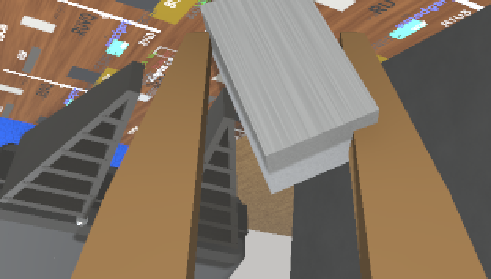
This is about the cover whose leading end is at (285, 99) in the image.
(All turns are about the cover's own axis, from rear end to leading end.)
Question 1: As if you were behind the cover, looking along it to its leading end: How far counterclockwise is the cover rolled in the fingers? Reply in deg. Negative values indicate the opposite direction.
22.2
